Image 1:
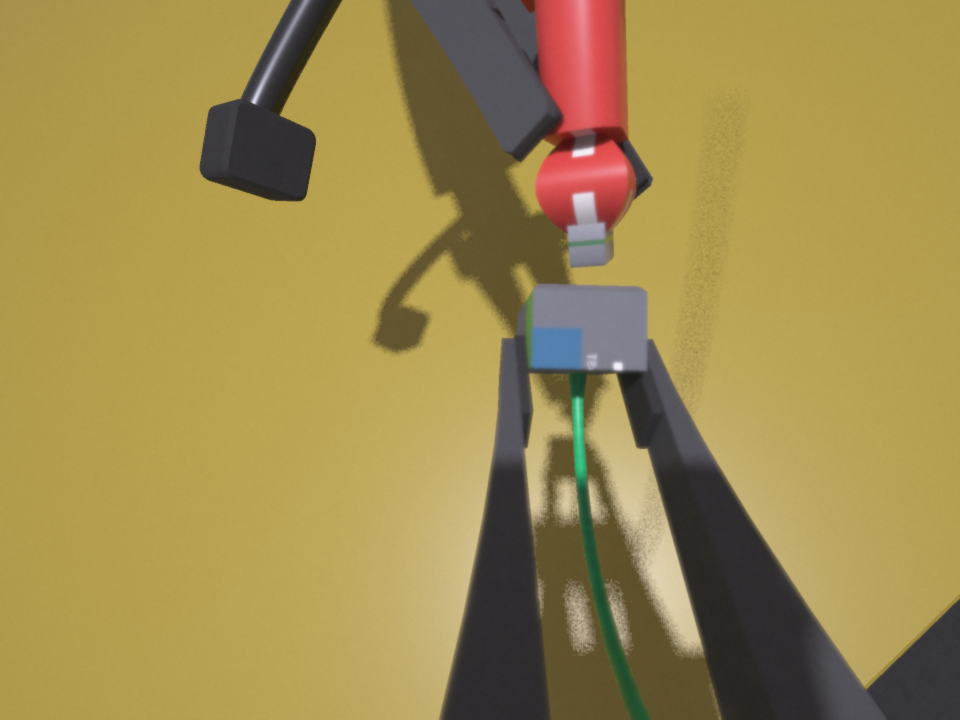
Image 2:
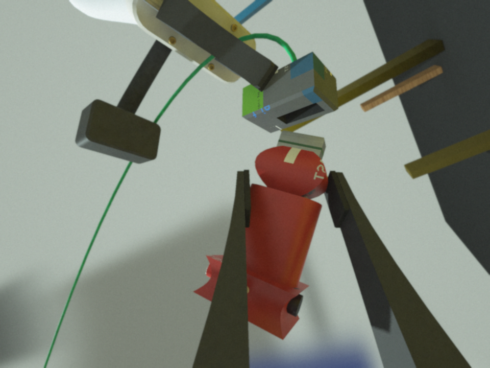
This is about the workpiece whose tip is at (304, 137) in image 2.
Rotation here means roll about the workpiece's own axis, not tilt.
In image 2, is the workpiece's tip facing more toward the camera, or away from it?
Away

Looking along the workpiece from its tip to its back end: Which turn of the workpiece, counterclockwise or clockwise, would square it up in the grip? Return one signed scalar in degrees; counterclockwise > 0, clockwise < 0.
25.1

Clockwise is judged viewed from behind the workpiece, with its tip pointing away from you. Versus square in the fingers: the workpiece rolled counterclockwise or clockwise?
Counterclockwise
